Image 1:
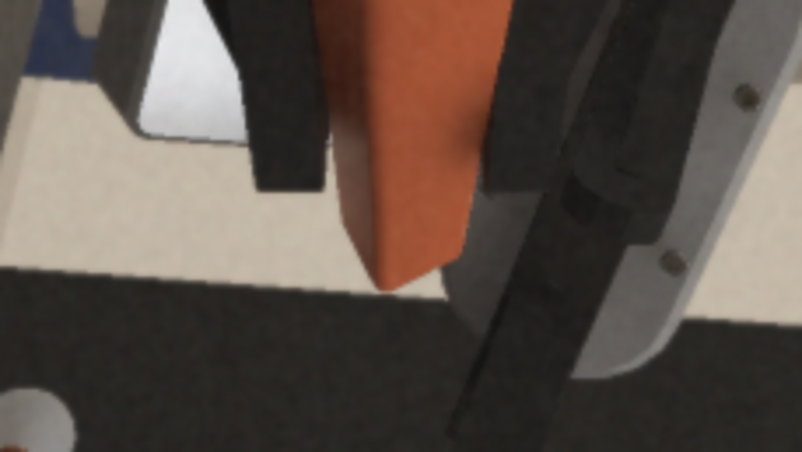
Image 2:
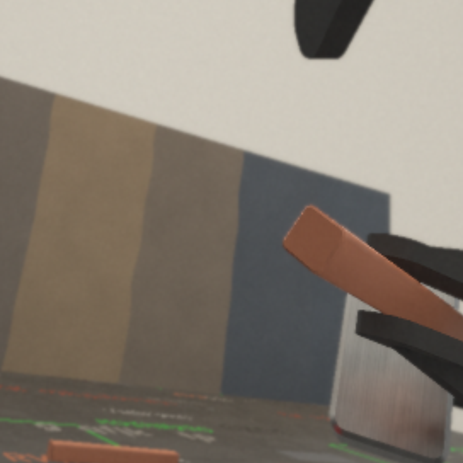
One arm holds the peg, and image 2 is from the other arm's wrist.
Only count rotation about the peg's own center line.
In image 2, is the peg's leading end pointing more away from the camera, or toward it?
Toward
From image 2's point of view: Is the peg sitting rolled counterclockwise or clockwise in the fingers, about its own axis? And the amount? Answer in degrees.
27° clockwise
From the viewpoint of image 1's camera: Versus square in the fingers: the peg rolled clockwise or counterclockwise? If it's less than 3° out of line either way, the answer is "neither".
Counterclockwise
